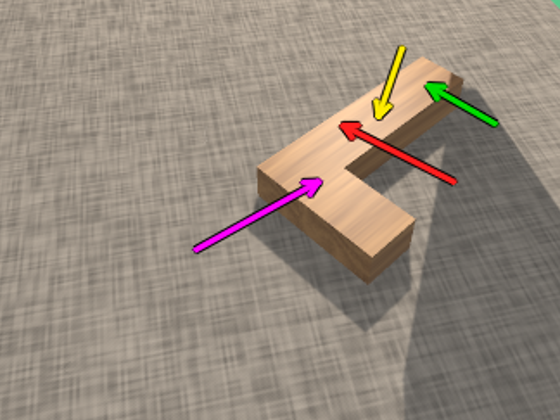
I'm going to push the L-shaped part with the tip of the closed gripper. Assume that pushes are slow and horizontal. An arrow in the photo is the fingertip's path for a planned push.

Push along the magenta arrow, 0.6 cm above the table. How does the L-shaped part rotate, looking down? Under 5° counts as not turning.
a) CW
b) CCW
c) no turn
c
